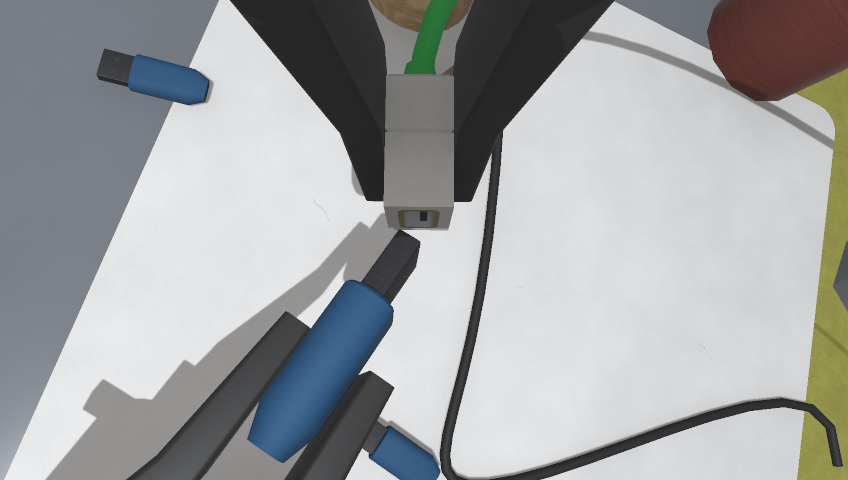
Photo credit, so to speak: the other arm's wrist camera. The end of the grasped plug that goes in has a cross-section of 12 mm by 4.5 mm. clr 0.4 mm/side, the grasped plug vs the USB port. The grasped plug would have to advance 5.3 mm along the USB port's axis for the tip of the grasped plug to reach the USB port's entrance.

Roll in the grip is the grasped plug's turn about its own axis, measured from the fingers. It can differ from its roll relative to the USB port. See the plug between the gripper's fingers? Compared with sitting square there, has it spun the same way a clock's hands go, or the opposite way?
It has spun the opposite way to a clock's hands, by 13°.
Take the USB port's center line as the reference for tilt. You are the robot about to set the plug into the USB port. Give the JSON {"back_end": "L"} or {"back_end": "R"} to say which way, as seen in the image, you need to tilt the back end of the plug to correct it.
{"back_end": "R"}
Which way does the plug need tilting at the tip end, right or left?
Left
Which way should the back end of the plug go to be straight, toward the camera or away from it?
Away from the camera, by 15°.
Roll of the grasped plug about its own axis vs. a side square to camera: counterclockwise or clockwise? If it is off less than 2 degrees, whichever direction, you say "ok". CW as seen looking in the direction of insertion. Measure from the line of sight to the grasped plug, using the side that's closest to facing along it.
Counterclockwise
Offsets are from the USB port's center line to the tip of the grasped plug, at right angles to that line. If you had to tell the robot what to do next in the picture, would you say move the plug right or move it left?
I'd say move it right.
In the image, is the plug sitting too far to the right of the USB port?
No
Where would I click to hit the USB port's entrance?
(418, 219)
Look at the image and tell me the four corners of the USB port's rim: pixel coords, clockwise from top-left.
(403, 211), (434, 211), (432, 226), (404, 226)
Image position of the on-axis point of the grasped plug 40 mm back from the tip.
(269, 446)
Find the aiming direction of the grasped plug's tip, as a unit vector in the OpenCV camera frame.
[0.53, -0.76, 0.38]
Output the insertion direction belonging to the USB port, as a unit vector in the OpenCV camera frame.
[0.01, -0.98, 0.18]
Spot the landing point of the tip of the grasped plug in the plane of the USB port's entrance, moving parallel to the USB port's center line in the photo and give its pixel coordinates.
(408, 219)
